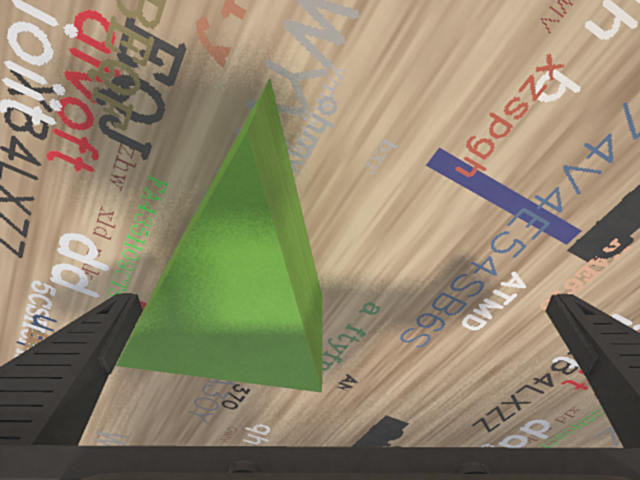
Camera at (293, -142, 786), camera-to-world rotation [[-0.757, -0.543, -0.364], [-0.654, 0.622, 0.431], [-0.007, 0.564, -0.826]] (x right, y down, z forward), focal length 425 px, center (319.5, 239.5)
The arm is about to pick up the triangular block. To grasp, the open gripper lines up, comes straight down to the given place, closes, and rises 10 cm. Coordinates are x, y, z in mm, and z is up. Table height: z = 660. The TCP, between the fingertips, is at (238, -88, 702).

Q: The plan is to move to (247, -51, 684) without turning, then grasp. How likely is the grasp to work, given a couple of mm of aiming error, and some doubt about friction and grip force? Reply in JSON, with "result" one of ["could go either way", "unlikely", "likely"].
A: {"result": "likely"}
